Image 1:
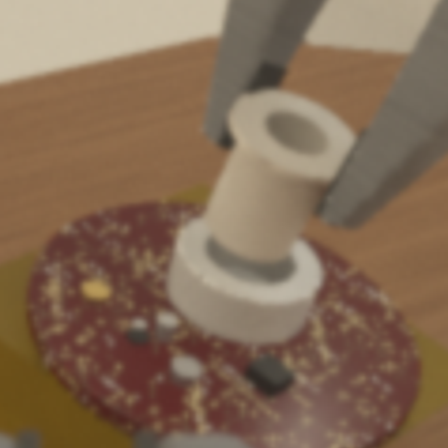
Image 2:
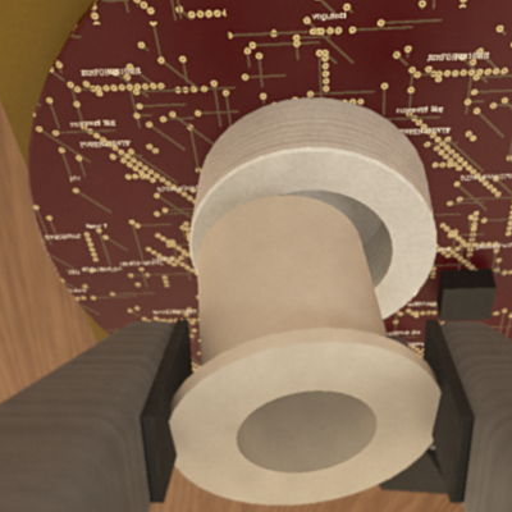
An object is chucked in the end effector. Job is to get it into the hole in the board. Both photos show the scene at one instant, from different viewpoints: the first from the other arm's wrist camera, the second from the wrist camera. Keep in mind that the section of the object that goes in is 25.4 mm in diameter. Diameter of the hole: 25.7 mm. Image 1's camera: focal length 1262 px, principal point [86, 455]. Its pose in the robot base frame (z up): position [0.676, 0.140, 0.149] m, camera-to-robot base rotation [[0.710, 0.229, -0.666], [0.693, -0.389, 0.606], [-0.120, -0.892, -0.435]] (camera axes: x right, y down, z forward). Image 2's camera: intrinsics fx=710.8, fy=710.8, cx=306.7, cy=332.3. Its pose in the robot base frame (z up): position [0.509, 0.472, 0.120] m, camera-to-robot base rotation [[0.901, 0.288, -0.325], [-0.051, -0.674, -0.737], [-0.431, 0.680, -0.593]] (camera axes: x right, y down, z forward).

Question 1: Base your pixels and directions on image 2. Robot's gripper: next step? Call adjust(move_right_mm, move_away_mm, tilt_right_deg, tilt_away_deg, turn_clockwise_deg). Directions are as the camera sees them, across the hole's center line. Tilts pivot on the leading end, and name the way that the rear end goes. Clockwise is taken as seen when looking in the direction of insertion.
adjust(5.0, 2.6, -8, 0, 0)
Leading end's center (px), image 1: [249, 228]
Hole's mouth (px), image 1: [250, 256]
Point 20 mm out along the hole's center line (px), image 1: [272, 192]
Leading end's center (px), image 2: [281, 263]
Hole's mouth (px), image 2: [312, 255]
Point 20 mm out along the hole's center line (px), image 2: [313, 349]
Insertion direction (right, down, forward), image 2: [0.00, -0.74, 0.67]
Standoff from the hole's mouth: 4.8 mm
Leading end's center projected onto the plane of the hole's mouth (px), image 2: [281, 242]
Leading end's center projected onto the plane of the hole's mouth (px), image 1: [244, 243]
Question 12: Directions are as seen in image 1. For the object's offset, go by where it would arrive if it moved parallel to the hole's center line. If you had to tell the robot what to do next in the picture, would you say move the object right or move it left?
I'd say move it right.
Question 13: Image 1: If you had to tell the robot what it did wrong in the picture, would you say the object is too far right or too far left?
I'd say it's too far left.
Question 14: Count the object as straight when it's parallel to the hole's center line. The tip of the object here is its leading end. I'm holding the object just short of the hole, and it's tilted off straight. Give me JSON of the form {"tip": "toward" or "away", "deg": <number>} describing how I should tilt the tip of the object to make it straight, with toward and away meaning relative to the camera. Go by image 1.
{"tip": "toward", "deg": 4}
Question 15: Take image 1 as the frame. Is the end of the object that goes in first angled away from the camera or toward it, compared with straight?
away
